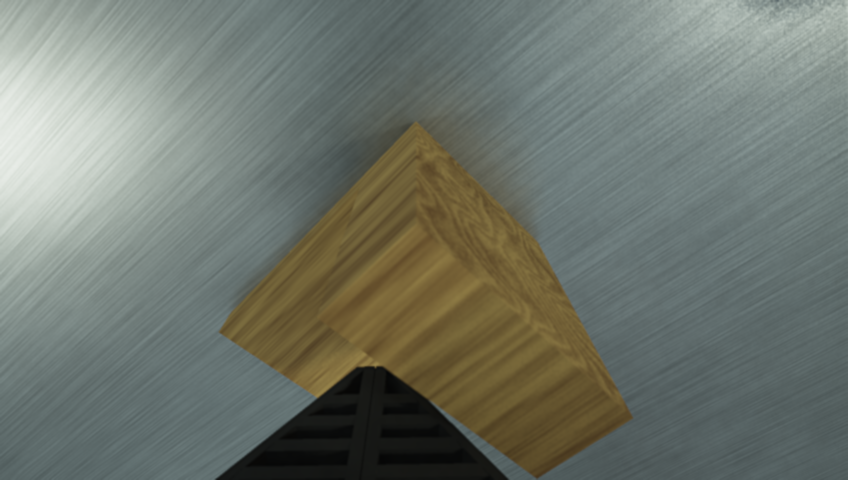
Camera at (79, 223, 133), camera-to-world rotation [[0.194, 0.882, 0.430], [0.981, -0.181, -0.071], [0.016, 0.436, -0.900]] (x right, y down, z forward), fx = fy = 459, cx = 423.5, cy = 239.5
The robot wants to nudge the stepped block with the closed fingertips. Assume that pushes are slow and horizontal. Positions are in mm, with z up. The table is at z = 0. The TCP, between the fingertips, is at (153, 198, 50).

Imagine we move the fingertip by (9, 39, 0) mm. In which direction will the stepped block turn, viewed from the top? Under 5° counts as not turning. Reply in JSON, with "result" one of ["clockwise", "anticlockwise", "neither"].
{"result": "anticlockwise"}

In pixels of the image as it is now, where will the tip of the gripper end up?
(543, 383)

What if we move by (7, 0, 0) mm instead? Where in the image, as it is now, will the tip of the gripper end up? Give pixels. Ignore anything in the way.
(383, 404)

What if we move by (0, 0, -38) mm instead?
(386, 294)

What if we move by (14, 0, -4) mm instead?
(390, 410)

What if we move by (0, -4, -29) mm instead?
(371, 312)
